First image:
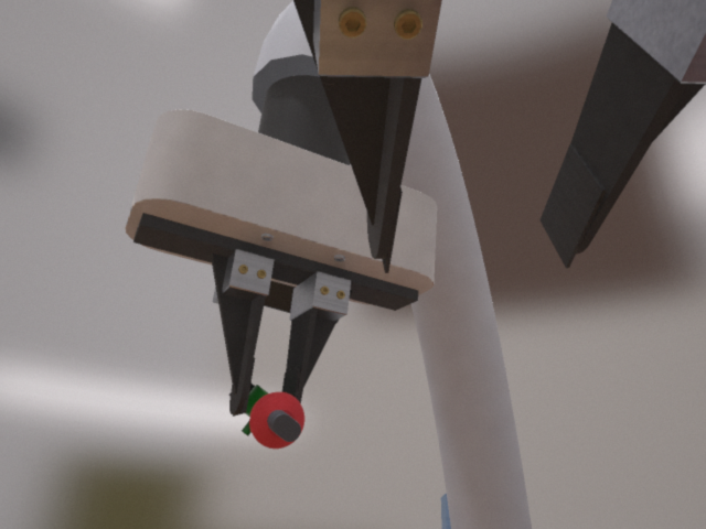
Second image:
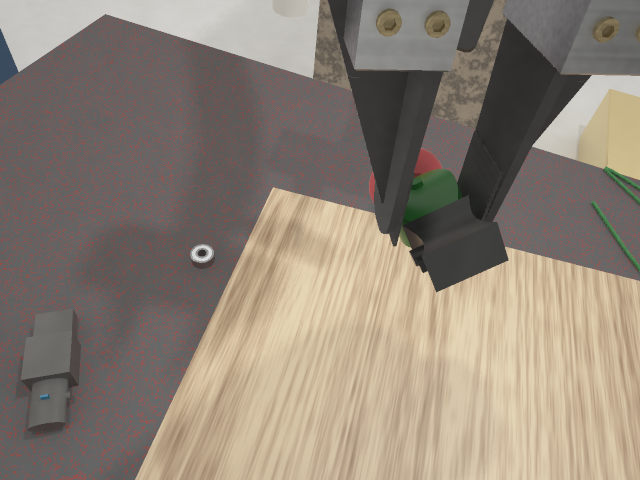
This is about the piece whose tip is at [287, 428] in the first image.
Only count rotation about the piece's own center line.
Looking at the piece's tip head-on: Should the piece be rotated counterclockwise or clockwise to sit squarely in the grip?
Counterclockwise
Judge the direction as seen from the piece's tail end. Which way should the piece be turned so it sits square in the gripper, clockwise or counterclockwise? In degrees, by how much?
Clockwise, 26°
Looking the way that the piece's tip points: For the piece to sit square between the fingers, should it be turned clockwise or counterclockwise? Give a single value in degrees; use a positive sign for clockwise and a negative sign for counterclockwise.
26
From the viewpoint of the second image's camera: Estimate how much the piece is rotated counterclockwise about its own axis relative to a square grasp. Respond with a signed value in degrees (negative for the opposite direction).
26
